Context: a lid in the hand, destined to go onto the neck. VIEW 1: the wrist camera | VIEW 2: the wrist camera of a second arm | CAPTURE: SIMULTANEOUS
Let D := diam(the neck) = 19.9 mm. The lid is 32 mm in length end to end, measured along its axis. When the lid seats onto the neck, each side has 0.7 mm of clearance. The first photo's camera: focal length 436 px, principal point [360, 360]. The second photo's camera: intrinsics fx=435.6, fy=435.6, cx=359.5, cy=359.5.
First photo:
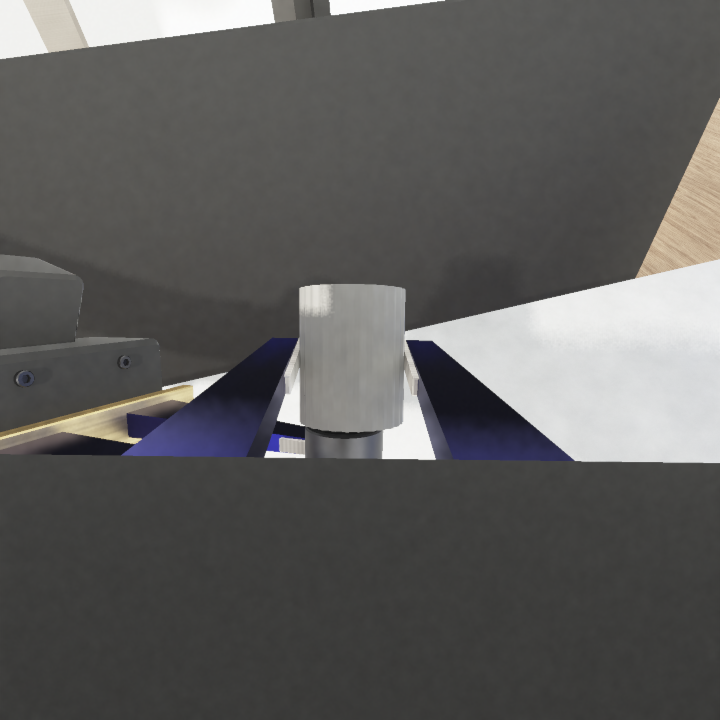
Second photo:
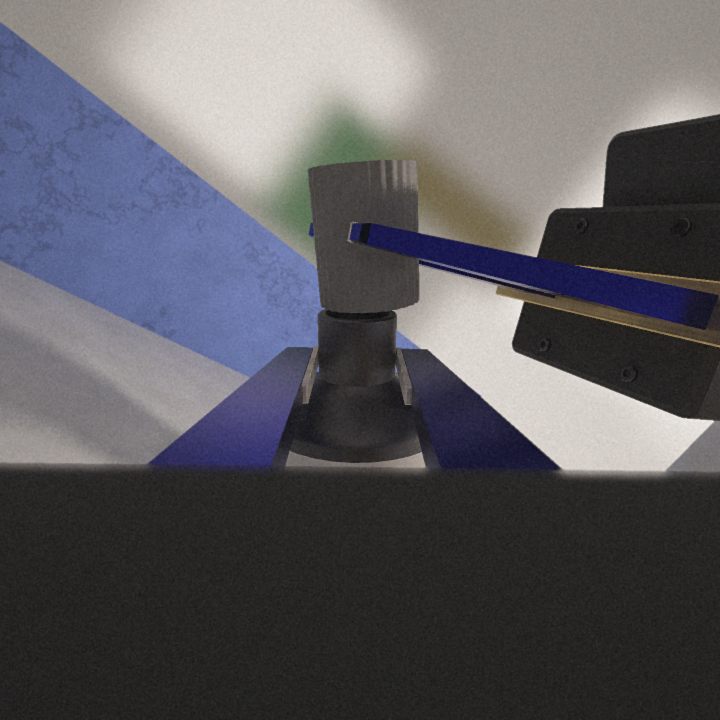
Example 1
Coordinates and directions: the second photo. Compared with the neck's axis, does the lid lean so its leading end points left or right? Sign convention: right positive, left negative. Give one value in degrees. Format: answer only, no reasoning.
4
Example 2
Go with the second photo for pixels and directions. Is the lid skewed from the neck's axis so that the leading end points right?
yes
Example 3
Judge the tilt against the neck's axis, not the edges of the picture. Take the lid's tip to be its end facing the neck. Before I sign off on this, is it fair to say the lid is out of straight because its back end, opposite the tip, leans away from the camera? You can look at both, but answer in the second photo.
No
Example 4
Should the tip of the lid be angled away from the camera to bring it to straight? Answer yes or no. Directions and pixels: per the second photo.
no
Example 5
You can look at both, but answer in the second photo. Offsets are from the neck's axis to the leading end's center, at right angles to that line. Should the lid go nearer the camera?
Yes
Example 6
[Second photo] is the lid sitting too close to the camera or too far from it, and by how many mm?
too far from the camera, 3.2 mm
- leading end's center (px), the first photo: [351, 420]
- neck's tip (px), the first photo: [344, 424]
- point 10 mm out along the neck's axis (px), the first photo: [344, 386]
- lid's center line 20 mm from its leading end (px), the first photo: [352, 338]
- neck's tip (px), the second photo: [357, 312]
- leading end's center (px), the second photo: [369, 301]
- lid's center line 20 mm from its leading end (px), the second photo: [365, 219]
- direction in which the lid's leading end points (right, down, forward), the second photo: [0.06, 0.94, 0.34]
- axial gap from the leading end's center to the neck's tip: 2.3 mm
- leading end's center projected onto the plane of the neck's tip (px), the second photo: [369, 310]
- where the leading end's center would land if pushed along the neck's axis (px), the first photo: [351, 429]
